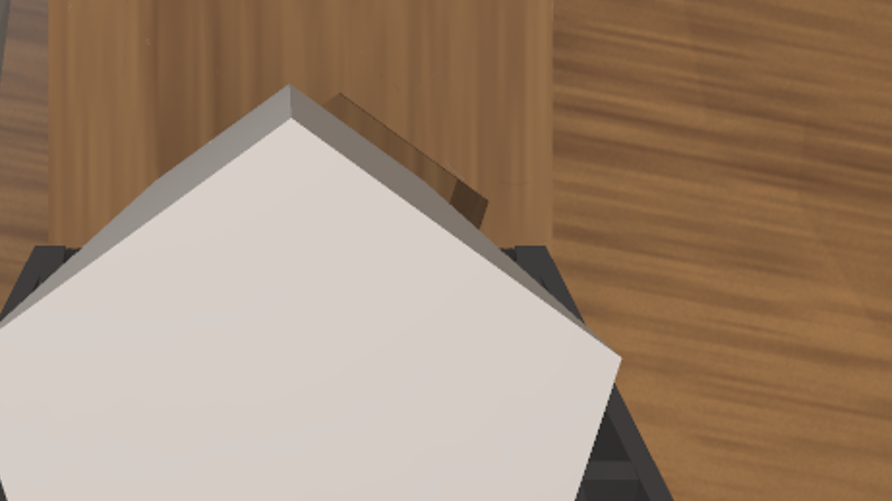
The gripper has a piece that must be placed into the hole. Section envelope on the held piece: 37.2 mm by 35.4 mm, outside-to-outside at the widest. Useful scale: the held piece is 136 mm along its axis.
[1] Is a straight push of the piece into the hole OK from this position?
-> Not yet. Move the piece 6.9 mm right and 3.5 mm down in the image. Then push it straight in.
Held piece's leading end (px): (289, 225)
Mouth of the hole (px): (339, 249)
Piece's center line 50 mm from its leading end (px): (289, 271)
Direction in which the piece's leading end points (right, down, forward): [0.00, -0.02, 1.00]
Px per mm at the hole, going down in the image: 7.2
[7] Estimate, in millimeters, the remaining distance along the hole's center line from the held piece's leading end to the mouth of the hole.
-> Can't tell exactly when looking along the axis: probably 0 to 15 mm. A look from the side would settle it.
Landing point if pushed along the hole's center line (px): (289, 224)
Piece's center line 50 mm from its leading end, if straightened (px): (289, 270)
